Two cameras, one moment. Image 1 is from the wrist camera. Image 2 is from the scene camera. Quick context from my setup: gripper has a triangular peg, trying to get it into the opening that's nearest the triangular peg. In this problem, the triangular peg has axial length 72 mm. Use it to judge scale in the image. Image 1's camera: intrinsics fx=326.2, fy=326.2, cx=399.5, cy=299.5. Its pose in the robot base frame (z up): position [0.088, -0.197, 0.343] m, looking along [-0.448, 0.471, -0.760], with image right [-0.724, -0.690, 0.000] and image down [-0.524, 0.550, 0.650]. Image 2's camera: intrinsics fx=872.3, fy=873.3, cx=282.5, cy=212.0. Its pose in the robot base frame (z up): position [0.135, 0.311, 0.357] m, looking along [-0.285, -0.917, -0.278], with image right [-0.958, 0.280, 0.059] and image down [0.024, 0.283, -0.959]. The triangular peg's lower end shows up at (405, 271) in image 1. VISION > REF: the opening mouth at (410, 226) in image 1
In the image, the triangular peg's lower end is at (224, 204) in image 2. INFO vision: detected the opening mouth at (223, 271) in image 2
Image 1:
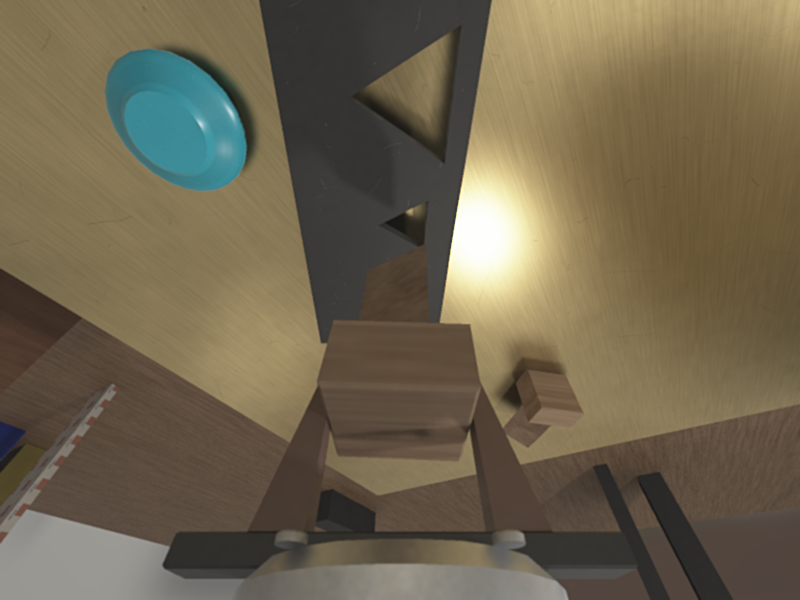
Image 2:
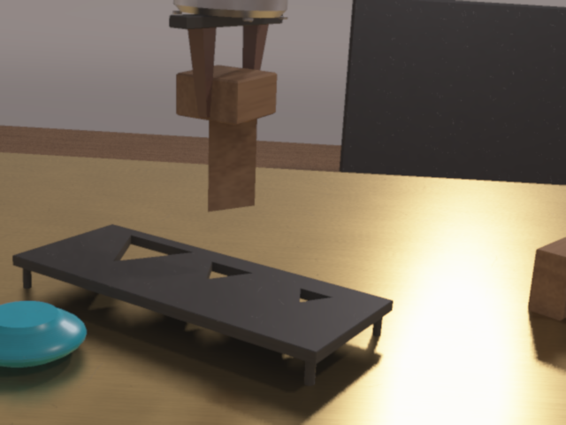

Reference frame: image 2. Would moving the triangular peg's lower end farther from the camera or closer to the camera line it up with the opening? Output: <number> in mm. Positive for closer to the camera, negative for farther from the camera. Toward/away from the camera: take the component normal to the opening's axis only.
-3
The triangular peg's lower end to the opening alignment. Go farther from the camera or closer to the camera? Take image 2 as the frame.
Farther
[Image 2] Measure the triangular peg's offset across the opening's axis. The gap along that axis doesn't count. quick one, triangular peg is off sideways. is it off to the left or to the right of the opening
to the left
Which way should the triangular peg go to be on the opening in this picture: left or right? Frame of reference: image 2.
right
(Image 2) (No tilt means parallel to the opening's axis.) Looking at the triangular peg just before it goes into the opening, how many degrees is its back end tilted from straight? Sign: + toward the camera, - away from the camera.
+2°
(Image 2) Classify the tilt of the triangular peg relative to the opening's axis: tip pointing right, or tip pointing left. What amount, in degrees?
1° right
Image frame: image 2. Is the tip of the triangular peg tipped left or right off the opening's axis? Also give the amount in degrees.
1° right
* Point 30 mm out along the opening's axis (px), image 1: (411, 257)
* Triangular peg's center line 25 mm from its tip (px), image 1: (403, 310)
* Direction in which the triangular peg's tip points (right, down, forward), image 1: [0.04, -0.65, 0.76]
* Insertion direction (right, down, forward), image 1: [0.00, -0.65, 0.76]
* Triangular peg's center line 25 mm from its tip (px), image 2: (225, 160)
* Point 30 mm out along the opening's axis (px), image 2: (225, 220)
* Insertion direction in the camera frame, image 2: [-0.06, 0.96, 0.28]
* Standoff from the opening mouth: 40 mm
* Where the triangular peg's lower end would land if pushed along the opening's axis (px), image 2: (222, 272)
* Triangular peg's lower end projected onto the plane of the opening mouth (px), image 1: (404, 227)
